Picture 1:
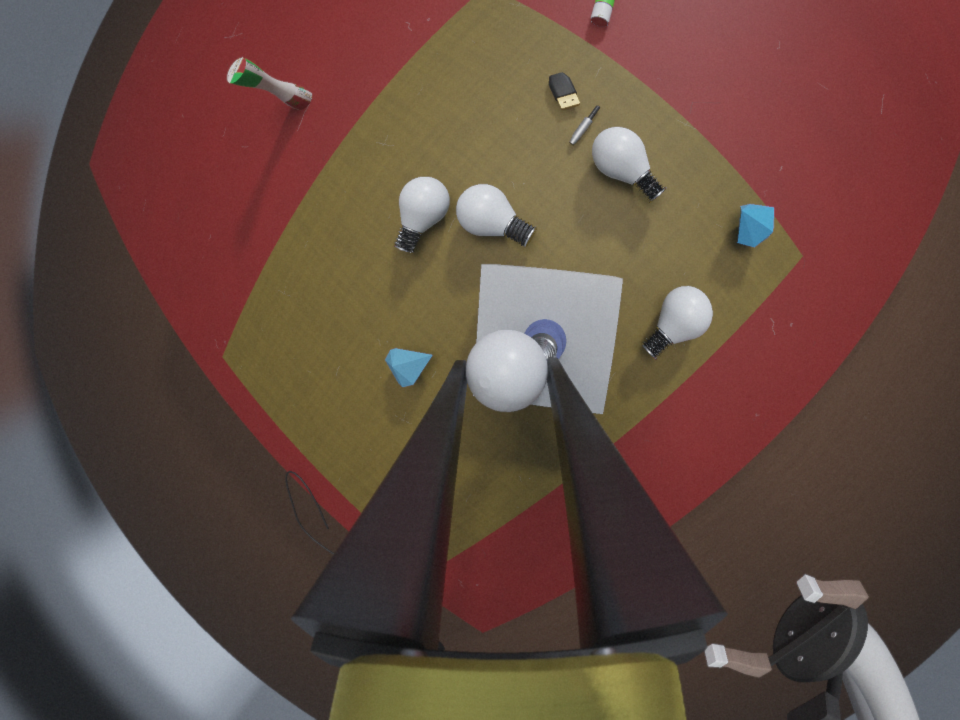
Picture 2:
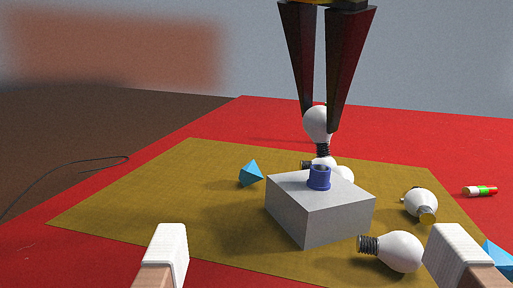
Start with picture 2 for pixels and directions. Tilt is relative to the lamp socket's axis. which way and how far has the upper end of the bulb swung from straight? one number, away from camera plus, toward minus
+14.0°
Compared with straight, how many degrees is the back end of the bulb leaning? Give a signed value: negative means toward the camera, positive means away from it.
+14.0°
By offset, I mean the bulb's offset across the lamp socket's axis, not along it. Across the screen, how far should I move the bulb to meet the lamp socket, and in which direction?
2 mm to the left
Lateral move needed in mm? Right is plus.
-2 mm
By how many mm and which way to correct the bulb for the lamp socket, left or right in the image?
2 mm left
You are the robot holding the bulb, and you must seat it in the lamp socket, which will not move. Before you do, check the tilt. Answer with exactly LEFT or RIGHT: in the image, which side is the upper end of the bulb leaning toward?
LEFT
